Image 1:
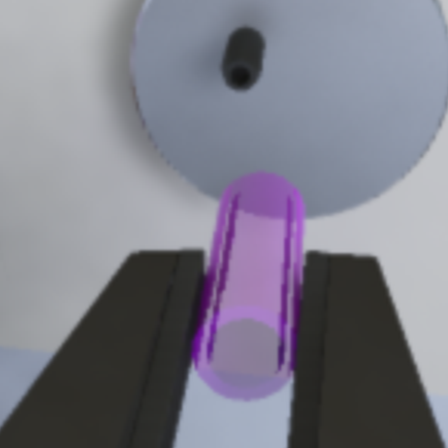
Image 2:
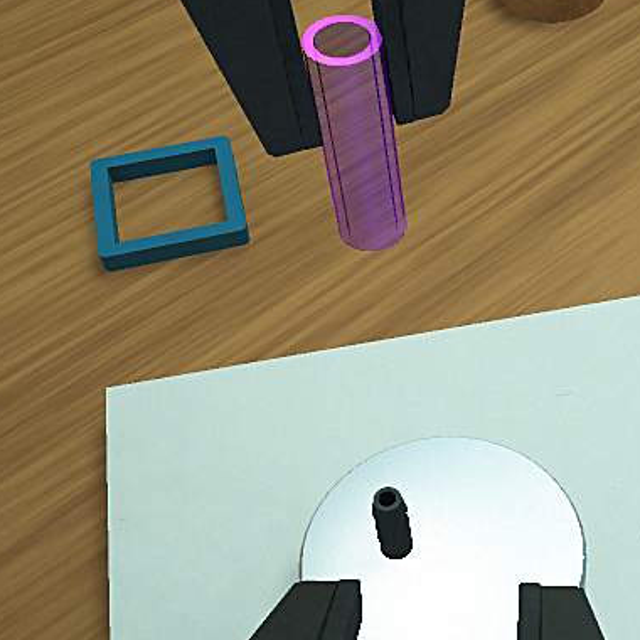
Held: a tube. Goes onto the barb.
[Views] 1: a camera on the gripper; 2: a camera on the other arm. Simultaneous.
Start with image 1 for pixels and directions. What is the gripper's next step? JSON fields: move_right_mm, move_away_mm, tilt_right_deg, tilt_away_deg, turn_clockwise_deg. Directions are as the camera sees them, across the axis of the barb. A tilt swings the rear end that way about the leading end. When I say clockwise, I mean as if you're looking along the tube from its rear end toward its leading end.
{"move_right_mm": -5.1, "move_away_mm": 5.0, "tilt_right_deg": 0, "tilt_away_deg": 0, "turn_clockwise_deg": 0}
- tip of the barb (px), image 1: (240, 76)
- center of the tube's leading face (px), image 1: (261, 210)
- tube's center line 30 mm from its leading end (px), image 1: (246, 351)
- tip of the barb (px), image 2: (387, 498)
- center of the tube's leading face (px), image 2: (373, 227)
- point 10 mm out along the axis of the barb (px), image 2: (380, 466)
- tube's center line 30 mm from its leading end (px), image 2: (342, 41)
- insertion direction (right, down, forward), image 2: [-0.01, 0.59, 0.81]
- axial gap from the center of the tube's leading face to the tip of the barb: 59.6 mm
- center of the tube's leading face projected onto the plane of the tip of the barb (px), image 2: (412, 469)
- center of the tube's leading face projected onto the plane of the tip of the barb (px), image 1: (279, 49)
